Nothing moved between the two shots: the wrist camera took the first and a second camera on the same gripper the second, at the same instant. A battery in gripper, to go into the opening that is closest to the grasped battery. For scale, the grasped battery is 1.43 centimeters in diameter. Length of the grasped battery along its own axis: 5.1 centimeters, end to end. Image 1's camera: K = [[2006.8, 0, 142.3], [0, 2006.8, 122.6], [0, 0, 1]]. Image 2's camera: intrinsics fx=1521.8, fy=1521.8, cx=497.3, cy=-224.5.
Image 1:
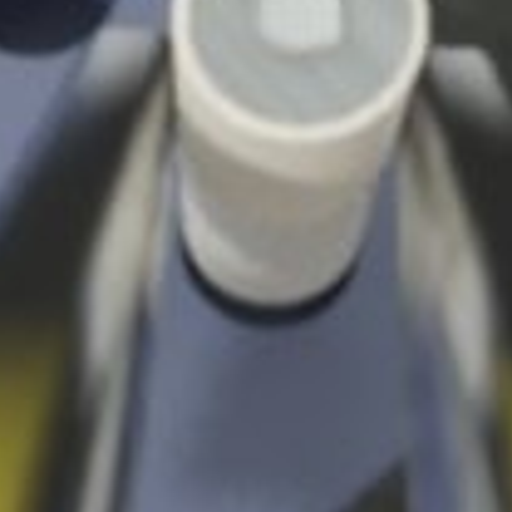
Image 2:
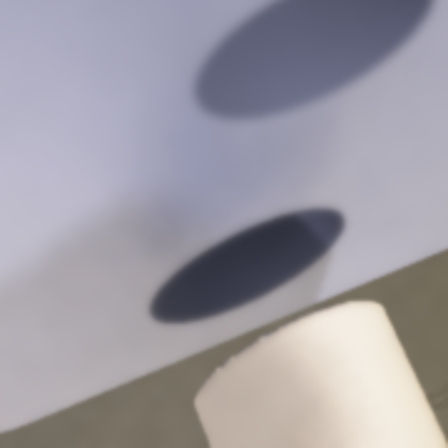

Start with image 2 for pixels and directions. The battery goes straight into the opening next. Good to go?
Yes. It's lined up and straight, so guide it straight in.
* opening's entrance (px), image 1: (269, 238)
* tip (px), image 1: (272, 216)
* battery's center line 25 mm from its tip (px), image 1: (284, 134)
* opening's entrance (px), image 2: (249, 266)
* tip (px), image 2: (289, 352)
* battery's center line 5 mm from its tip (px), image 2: (317, 419)
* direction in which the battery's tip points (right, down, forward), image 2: [-0.46, -0.73, 0.50]
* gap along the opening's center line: 7 mm
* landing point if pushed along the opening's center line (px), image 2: (252, 266)
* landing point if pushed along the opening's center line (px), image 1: (270, 235)
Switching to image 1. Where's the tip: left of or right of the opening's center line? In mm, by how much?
0 mm
